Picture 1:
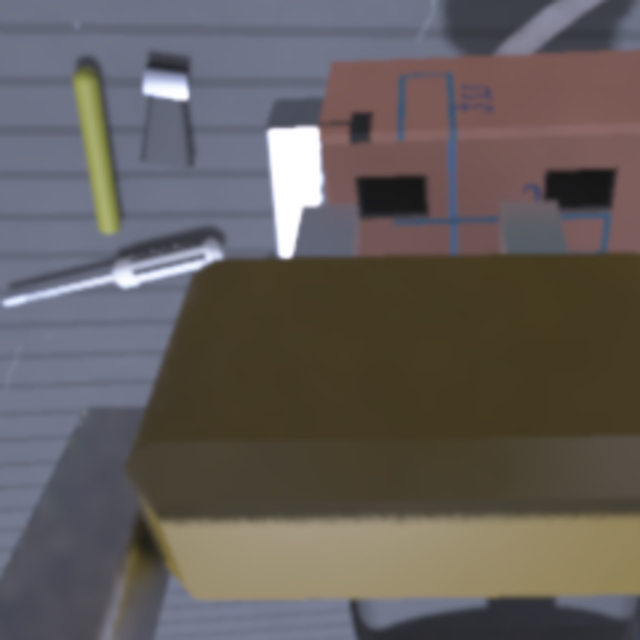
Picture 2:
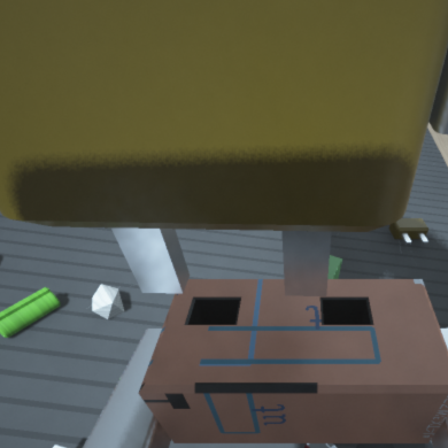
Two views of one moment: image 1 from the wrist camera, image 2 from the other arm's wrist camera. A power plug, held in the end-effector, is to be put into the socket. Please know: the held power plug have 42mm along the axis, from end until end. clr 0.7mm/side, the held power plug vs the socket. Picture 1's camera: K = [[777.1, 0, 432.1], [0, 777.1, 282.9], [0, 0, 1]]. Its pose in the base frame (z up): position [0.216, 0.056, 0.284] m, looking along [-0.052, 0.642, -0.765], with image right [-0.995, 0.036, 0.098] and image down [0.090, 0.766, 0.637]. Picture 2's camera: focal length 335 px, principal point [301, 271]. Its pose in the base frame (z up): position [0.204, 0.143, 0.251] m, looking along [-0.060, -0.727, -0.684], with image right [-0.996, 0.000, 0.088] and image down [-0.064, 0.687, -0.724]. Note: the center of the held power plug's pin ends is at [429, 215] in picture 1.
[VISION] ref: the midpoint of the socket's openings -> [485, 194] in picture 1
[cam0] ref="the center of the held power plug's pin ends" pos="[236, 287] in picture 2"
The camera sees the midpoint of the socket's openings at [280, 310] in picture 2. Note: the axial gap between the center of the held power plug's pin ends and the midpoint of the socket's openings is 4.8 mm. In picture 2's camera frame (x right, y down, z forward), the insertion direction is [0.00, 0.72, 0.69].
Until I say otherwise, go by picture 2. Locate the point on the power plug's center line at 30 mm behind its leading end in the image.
[194, 72]
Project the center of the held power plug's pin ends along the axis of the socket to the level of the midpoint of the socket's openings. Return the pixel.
[240, 307]
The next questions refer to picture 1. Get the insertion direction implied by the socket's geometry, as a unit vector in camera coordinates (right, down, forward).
[-0.01, -0.65, 0.76]
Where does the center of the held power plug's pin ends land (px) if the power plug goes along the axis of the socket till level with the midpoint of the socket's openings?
[428, 191]
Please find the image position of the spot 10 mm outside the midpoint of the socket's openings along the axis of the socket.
[491, 246]
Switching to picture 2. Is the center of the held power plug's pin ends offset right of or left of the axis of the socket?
left
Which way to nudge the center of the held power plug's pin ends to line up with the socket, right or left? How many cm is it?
right, 0.65 cm
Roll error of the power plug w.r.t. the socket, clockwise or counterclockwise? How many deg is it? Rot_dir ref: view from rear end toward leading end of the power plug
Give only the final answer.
clockwise, 2°
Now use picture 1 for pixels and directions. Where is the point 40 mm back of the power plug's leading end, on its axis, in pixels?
[432, 531]
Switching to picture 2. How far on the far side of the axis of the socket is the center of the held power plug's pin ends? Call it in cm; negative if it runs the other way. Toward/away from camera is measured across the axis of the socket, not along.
0.20
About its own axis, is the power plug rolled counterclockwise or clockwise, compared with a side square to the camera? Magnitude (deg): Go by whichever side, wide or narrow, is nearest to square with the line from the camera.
clockwise, 17°
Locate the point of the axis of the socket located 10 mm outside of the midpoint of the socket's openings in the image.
[277, 266]
